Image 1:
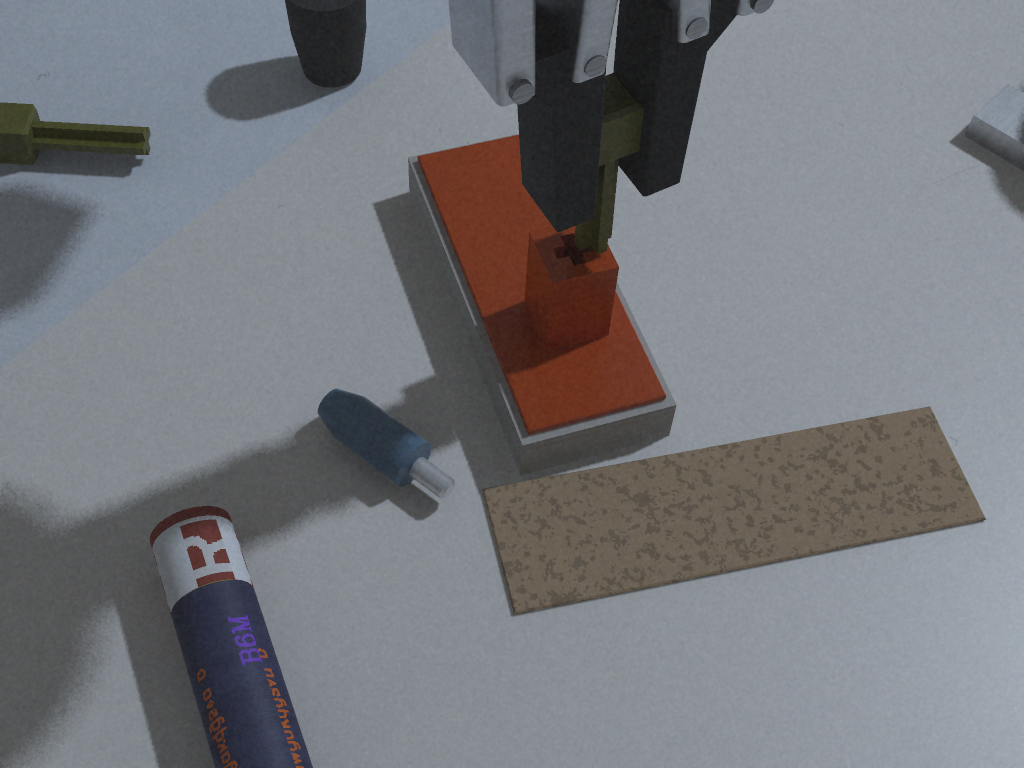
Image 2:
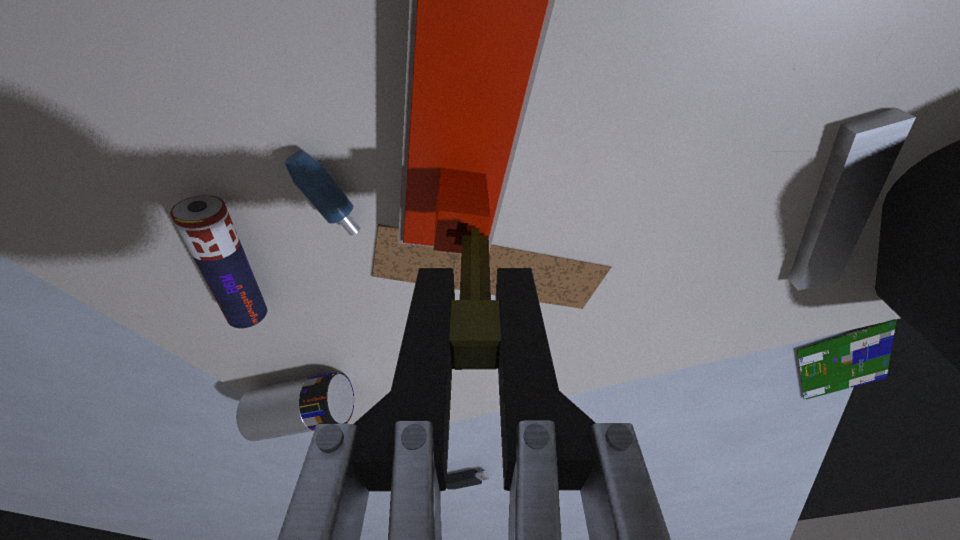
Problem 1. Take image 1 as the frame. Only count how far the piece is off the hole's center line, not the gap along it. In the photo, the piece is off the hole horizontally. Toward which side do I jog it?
The left side
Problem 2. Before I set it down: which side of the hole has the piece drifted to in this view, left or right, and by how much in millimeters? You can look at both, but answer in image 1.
Right, 4 millimeters
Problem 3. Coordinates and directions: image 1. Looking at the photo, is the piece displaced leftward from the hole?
No
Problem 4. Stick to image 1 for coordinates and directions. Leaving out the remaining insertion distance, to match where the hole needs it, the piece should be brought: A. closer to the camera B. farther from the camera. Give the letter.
A
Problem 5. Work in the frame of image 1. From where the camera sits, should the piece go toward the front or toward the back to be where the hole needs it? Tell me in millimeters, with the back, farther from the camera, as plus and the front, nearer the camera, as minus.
-2 mm
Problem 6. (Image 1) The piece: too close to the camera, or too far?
Too far
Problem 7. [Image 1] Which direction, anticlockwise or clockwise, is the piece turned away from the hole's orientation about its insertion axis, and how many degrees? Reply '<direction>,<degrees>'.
anticlockwise,10
